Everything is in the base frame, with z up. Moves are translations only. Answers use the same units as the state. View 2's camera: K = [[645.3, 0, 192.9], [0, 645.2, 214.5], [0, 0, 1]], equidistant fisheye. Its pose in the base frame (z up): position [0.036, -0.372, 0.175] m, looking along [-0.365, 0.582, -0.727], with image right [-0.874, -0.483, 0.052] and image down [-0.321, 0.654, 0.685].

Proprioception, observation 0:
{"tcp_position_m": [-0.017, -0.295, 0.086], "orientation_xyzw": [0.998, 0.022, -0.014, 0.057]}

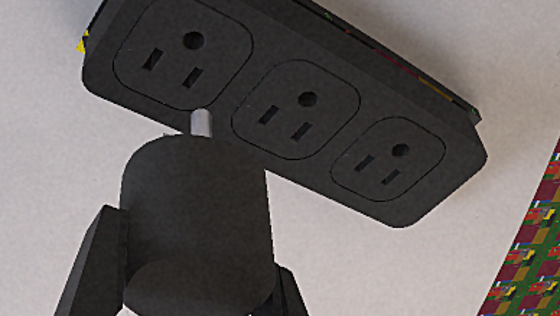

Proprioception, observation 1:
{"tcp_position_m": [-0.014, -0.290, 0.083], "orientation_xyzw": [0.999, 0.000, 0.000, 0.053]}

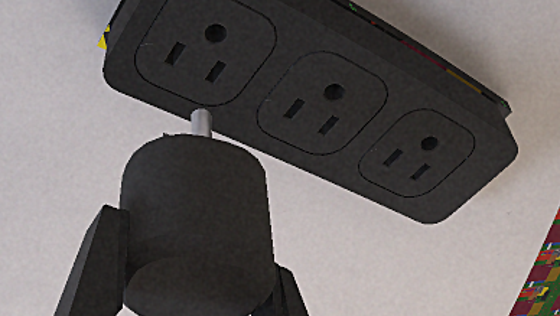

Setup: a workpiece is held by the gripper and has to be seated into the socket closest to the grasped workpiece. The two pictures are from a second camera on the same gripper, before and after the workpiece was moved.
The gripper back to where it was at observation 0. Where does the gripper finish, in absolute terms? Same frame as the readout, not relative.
[-0.017, -0.295, 0.086]
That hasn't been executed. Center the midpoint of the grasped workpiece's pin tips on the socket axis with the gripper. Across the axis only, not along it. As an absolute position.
[-0.014, -0.296, 0.084]
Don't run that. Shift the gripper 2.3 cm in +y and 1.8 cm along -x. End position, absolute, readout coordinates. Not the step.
[-0.032, -0.267, 0.083]
